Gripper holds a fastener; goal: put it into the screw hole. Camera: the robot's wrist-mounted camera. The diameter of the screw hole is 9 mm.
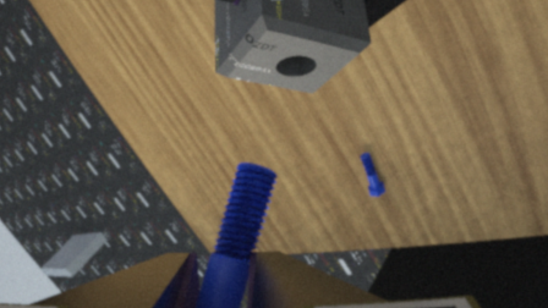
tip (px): x=257, y=169
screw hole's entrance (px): x=296, y=66
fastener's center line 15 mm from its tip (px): x=235, y=246
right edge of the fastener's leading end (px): x=277, y=174
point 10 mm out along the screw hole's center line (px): x=300, y=107
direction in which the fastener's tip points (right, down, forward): [0.27, -0.93, 0.25]
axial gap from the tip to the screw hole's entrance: 26.3 mm
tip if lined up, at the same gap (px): x=306, y=180
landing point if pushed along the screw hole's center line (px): x=251, y=50
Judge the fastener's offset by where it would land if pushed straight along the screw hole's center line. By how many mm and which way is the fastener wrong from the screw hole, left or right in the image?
9.3 mm left
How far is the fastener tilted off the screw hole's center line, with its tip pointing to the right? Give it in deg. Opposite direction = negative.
19
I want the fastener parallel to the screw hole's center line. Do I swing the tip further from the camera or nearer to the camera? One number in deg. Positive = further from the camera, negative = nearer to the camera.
4
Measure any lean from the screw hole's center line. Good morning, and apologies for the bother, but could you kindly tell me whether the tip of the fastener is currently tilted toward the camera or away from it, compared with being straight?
Toward
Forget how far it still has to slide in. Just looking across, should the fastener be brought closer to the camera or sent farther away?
farther away
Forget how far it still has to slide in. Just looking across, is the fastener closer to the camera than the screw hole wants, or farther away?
closer
